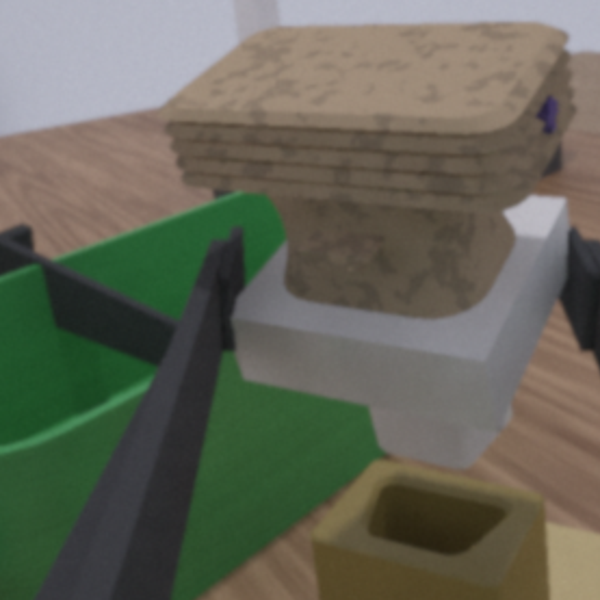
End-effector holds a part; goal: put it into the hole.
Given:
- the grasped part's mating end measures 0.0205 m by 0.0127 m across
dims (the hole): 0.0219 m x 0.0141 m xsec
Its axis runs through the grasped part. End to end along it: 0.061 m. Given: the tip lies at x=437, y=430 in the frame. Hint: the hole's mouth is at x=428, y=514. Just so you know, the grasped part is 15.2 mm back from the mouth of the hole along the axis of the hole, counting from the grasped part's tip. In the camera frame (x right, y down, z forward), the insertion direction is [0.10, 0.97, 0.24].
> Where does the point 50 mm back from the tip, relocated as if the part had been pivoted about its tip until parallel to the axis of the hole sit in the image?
x=409, y=105
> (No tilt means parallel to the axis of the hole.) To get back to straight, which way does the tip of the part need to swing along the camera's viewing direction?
Toward the camera
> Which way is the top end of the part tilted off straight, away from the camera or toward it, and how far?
Toward the camera, 15 degrees
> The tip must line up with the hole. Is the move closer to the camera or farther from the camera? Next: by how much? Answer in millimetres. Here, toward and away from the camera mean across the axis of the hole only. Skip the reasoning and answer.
Farther, 1.3 mm
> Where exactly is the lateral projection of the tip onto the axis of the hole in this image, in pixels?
x=420, y=427
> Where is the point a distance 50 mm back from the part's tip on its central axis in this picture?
x=373, y=143
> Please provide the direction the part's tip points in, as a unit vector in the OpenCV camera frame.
[0.21, 0.85, 0.48]
